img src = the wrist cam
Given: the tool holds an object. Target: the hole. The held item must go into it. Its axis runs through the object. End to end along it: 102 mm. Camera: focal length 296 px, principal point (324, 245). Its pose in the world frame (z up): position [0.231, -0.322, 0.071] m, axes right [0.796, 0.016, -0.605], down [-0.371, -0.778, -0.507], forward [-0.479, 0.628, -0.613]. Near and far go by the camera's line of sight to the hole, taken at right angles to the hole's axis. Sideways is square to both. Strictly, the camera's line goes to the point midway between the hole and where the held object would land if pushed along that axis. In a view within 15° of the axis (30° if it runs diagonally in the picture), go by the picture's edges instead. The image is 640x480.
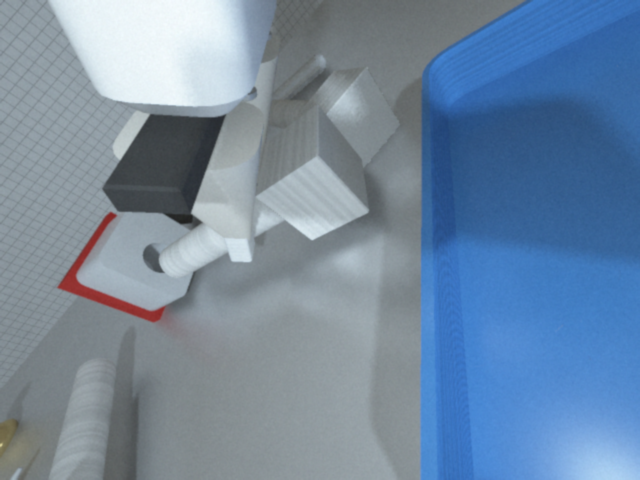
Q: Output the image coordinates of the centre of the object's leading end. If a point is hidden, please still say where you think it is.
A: (176, 261)
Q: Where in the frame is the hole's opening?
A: (159, 257)
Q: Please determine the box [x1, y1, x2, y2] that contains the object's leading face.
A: [159, 246, 191, 277]
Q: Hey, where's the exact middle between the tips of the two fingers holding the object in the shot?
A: (248, 225)
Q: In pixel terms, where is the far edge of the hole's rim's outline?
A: (171, 250)
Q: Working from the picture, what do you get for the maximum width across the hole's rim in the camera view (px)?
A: 34 px
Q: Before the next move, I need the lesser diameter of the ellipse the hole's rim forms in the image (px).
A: 28 px
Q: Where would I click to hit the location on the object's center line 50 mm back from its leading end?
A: (242, 220)
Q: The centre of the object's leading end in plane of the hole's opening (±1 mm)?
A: no
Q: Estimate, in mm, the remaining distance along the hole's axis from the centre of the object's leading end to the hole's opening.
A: 19.7 mm
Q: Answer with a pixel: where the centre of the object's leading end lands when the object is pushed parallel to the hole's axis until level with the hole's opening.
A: (155, 274)
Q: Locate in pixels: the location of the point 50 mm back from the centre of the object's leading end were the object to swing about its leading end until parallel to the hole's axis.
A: (242, 220)
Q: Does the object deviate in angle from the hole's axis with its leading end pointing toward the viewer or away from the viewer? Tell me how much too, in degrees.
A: 0°
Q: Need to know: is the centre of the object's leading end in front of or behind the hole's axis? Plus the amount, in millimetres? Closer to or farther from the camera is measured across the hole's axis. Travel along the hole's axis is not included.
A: in front, 8.2 mm
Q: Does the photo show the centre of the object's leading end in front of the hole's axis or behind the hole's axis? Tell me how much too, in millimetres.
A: in front, 8.2 mm
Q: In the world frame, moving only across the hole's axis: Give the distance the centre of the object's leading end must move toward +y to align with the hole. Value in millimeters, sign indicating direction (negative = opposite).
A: +10.2
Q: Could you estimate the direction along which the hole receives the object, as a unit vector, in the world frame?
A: [-1.00, 0.00, 0.00]
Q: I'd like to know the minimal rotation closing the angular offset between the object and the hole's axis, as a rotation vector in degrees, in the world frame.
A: [0, 0, 0]
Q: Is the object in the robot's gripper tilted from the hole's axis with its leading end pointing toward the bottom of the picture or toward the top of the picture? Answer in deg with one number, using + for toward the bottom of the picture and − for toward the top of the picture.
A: 0
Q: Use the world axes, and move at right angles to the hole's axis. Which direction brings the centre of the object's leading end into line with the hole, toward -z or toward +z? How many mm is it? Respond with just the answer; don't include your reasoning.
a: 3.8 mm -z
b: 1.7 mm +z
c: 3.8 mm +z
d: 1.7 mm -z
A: b
